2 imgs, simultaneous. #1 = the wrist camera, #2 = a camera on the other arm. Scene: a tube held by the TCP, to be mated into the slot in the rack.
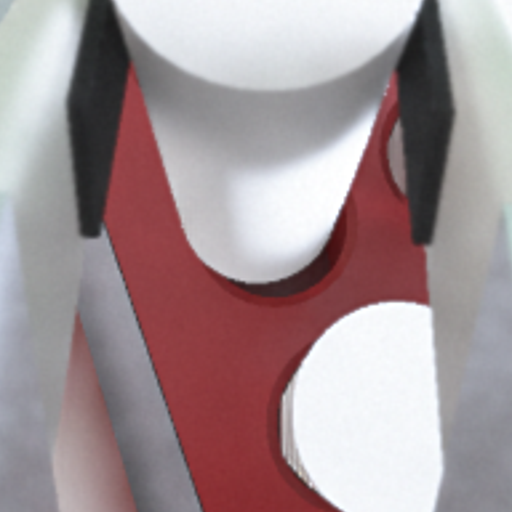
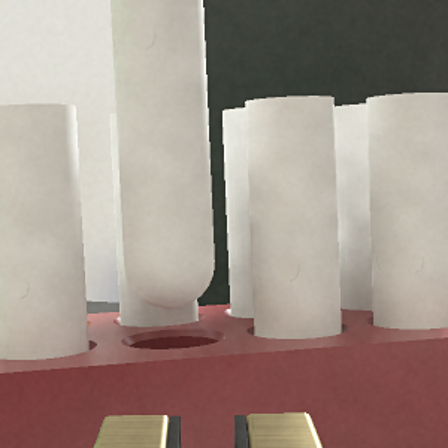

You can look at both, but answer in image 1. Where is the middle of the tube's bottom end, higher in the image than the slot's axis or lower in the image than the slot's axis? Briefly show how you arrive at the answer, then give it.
Lower end at (257, 217), slot at (275, 222)
Gap along the axis ≈ 10.2 mm
Pushed straight in, it lands at (257, 226)
Its miss has a component of 4.4 px toward the bottom of the picture
Scale that way ≈ 5.16 px/mm
Offset = 4.4 / 5.16 = 0.9 mm
So: lower
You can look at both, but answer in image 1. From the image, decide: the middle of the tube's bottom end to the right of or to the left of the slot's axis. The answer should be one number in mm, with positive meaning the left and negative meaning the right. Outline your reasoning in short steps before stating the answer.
Lower end at (257, 217), slot at (275, 222)
Gap along the axis ≈ 10.2 mm
Pushed straight in, it lands at (257, 226)
Its miss has a component of 18.2 px to the left
Scale that way ≈ 5.18 px/mm
Offset = 18.2 / 5.18 = 3.5 mm
So: 3.5
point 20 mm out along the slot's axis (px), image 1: (278, 203)
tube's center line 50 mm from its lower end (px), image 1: (260, 155)
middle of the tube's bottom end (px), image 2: (171, 307)
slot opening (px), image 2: (173, 338)
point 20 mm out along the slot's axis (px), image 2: (170, 273)
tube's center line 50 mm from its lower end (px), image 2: (163, 140)
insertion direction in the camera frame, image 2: [0.04, 1.00, 0.08]
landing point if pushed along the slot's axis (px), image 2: (173, 340)
